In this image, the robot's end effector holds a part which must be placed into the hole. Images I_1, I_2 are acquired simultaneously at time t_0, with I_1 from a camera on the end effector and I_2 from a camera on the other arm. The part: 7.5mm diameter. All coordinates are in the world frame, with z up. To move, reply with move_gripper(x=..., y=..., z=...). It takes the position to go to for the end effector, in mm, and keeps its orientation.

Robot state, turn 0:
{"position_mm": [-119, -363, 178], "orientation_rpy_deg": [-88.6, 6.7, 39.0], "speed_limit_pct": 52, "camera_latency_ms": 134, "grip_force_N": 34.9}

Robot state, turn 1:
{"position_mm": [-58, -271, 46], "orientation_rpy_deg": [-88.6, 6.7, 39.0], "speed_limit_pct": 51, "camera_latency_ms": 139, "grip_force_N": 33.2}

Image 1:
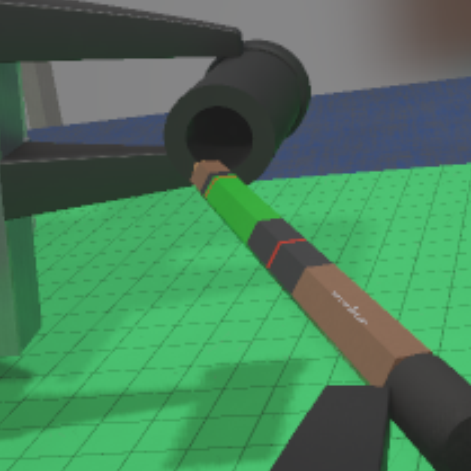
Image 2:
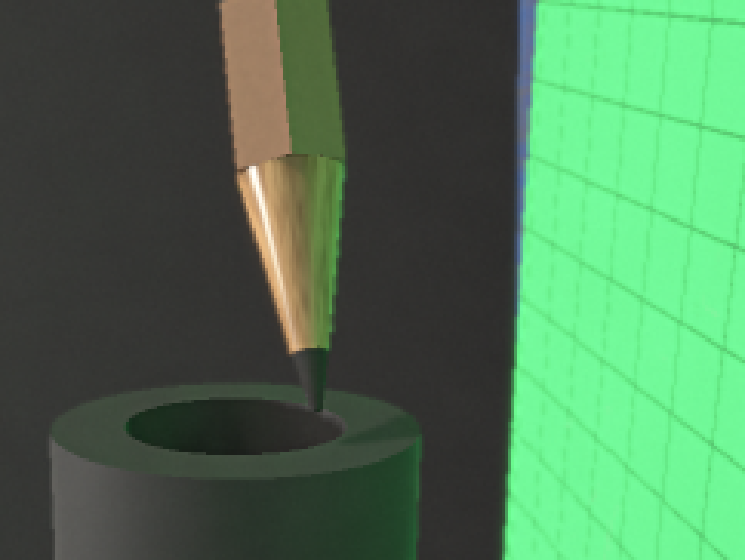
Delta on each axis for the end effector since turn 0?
[61, 92, -132]
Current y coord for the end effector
-271
